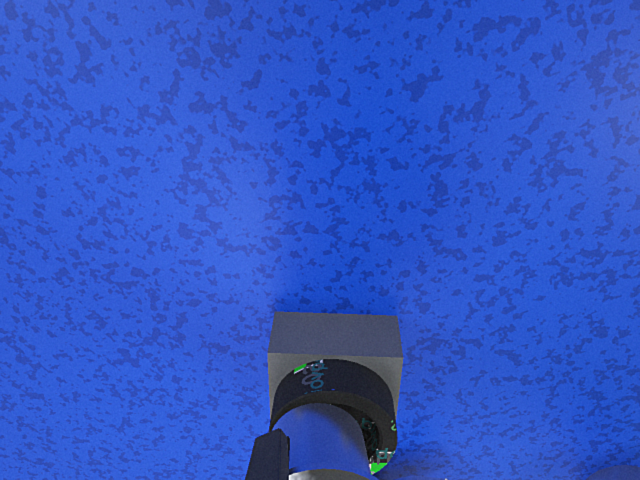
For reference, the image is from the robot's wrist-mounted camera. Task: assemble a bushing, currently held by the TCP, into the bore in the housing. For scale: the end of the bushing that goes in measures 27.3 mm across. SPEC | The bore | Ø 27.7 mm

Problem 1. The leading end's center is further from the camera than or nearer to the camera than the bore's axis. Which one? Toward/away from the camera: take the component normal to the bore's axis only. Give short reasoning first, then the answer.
Leading end at (316, 445), bore at (332, 440)
Gap along the axis ≈ 3.3 mm
Pushed straight in, it lands at (316, 436)
Its miss has a component of 3.9 px nearer to the camera
Scale that way ≈ 2.43 px/mm
Offset = 3.9 / 2.43 = 1.6 mm
Answer: Nearer
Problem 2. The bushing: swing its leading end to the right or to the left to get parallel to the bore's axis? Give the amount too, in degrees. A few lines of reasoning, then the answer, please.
Leading end at (316, 445)
10 mm back along its center line: (317, 470)
If it were straight, that would be at (314, 476)
The difference has a component of 3.0 px to the right
At about 3.75 px/mm, that's 3.0 / 3.75 = 0.8 mm
Its rear end leans asin(0.8 / 10) = 5° that way, so its leading end points to the left
Answer: Right, 5 deg
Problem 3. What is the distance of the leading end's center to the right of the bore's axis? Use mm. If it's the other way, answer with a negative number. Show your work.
Leading end at (316, 445), bore at (332, 440)
Gap along the axis ≈ 3.3 mm
Pushed straight in, it lands at (316, 436)
Its miss has a component of 15.9 px to the left
Scale that way ≈ 3.42 px/mm
Offset = 15.9 / 3.42 = 4.6 mm
Answer: -4.6
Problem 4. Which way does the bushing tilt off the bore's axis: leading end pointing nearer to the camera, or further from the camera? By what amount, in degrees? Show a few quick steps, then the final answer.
Leading end at (316, 445)
10 mm back along its center line: (317, 470)
If it were straight, that would be at (314, 476)
The difference has a component of 5.6 px nearer to the camera
At about 2.54 px/mm, that's 5.6 / 2.54 = 2.2 mm
Its rear end leans asin(2.2 / 10) = 13° that way, so its leading end points further from the camera
Answer: Further, 13 deg
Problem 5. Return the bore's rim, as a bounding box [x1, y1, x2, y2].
[286, 405, 379, 472]
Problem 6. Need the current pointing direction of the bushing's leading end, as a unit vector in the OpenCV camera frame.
[-0.05, -0.24, 0.97]
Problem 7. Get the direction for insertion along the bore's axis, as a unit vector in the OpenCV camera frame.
[0.04, -0.44, 0.89]
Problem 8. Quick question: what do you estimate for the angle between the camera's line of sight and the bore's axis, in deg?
49 deg
